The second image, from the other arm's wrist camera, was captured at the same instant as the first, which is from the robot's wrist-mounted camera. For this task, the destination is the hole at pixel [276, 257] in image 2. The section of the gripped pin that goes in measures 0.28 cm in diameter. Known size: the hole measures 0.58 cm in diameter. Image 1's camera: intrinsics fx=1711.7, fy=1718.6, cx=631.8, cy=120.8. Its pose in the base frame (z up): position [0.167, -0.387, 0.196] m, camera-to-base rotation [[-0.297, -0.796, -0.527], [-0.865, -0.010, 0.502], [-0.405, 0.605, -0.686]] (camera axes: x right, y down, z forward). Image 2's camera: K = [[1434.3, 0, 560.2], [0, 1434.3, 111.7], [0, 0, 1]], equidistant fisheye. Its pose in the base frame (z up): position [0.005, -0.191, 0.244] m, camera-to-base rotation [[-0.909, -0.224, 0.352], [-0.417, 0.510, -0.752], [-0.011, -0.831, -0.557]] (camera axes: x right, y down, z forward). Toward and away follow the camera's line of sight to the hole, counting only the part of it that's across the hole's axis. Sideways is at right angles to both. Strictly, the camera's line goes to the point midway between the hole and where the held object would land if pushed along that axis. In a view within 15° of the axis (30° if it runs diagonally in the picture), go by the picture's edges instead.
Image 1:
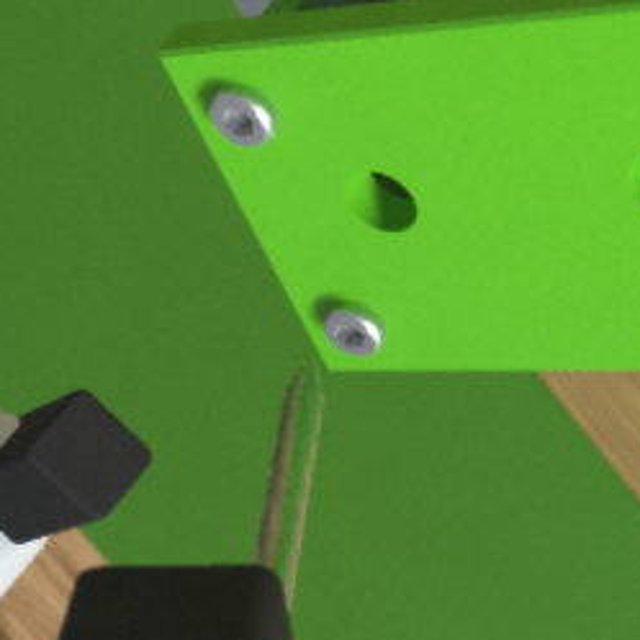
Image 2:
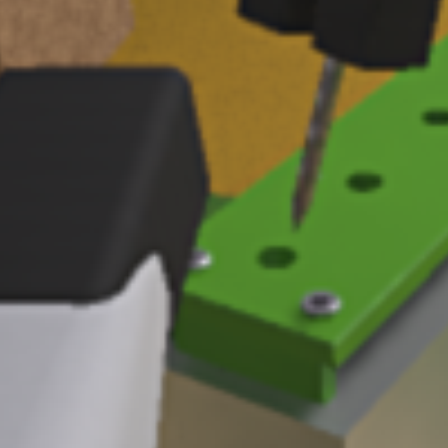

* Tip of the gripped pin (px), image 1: (311, 353)
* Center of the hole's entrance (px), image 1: (380, 202)
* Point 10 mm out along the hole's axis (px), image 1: (321, 295)
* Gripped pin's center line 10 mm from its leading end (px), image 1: (292, 465)
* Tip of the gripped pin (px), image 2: (294, 233)
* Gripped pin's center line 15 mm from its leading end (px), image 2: (320, 123)
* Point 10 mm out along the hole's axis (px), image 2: (271, 193)
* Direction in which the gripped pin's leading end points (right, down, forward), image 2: [-0.27, 0.93, 0.25]
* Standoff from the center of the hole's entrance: 8.7 mm
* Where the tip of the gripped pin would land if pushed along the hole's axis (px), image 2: (298, 288)
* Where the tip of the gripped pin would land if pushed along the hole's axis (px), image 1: (361, 273)
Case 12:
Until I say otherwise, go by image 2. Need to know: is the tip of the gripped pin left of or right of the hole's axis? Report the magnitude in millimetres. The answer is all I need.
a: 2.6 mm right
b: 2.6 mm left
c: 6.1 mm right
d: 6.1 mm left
a
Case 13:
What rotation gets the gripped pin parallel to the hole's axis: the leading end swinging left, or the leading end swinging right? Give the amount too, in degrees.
16° right
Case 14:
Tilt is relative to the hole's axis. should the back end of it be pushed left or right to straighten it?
left
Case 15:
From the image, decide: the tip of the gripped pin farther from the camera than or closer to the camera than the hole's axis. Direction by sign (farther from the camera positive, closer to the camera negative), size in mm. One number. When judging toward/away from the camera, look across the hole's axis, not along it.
-7.8
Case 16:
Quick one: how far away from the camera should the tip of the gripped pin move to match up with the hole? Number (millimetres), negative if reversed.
7.8
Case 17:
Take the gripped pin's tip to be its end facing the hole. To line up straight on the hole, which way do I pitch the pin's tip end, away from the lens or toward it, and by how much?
Away from the lens, 10°
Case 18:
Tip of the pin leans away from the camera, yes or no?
No
